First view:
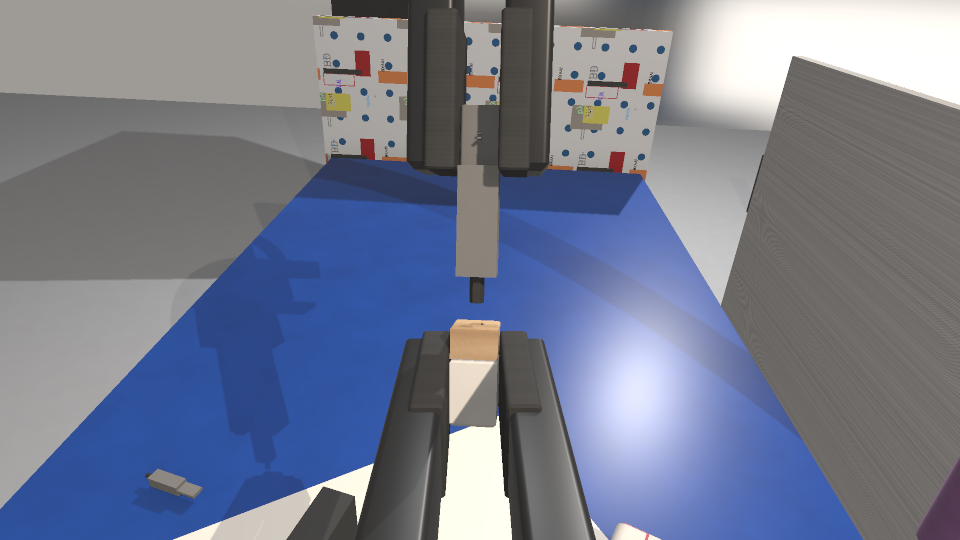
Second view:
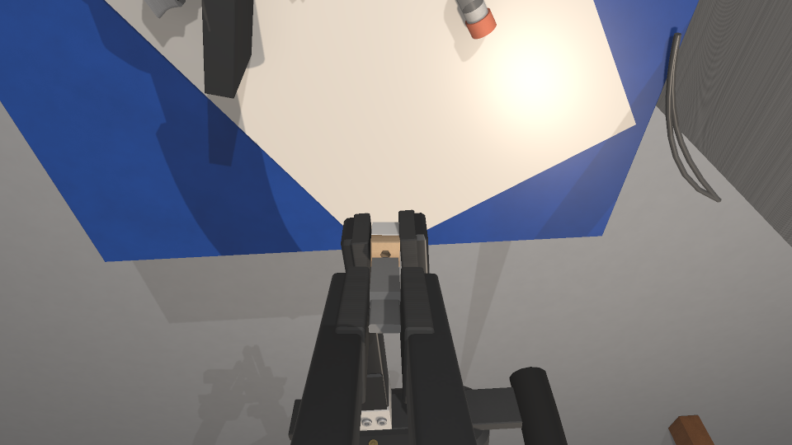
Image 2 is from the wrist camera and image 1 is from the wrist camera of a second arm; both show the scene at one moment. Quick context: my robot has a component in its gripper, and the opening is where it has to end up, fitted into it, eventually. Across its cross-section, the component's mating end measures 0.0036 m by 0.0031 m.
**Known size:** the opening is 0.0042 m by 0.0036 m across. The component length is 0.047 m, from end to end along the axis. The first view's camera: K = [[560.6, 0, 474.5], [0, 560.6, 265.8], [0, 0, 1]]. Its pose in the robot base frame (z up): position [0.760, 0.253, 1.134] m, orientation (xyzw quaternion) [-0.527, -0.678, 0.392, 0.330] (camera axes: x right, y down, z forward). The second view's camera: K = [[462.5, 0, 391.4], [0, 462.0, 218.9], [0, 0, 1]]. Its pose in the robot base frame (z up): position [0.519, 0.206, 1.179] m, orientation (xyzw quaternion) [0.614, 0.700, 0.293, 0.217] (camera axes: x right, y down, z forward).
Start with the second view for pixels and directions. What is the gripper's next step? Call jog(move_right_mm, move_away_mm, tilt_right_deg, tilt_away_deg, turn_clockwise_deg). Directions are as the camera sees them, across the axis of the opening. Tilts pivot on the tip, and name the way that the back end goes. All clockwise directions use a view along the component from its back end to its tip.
jog(0.0, 0.0, 0, 0, 0)
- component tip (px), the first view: [476, 302]
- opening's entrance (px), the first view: [476, 323]
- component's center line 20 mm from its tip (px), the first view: [478, 219]
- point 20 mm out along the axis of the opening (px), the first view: [478, 241]
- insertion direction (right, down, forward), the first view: [-0.02, 1.00, 0.08]
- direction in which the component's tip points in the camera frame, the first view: [-0.02, 1.00, 0.08]
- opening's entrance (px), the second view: [385, 254]
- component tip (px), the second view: [385, 260]
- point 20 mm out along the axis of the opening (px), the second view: [385, 278]
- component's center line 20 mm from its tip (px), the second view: [385, 285]
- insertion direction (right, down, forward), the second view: [-0.01, -0.33, 0.94]
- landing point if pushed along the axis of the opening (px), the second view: [385, 254]
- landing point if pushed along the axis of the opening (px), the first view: [476, 323]
